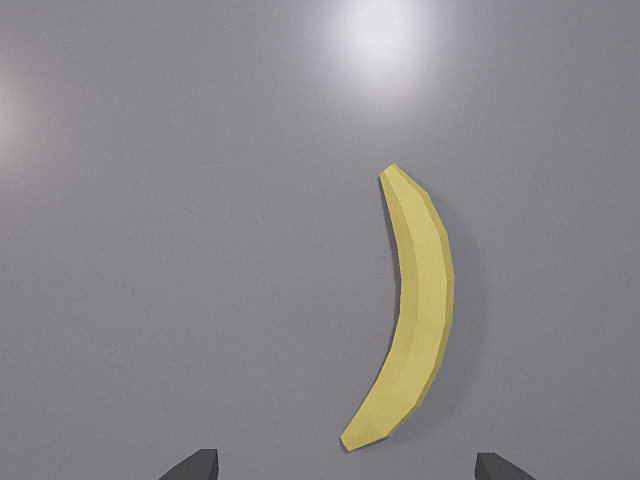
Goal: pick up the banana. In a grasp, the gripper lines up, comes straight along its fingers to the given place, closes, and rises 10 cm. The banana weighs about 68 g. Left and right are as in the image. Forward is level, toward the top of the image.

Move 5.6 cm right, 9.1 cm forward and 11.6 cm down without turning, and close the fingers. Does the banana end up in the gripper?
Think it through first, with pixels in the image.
Open fingertips: (371, 175) and (519, 177)
Their height above the table: 3.8 cm
Way in: clear.
Between the pads: nothing. They close 2.8 cm short of it.
Answer: No.

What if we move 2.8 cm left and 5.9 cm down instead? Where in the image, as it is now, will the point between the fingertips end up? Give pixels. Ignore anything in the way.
(267, 394)
